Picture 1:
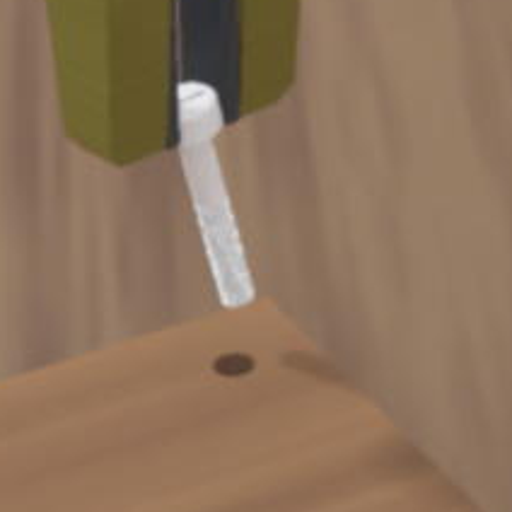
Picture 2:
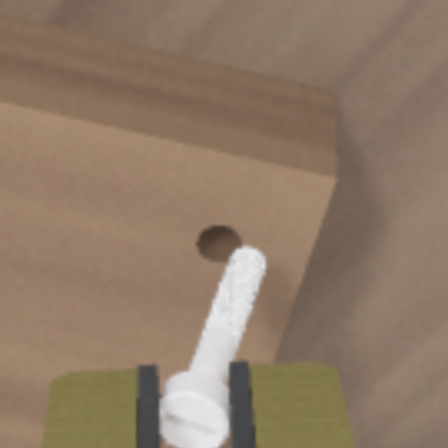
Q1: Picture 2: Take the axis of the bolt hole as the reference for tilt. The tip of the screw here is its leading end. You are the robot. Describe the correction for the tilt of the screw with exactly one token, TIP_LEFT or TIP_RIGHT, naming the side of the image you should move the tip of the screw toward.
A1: TIP_LEFT

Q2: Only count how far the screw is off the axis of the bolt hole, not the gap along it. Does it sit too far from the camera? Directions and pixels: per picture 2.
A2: No.

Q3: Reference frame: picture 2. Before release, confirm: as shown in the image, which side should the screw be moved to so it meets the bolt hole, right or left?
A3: Left
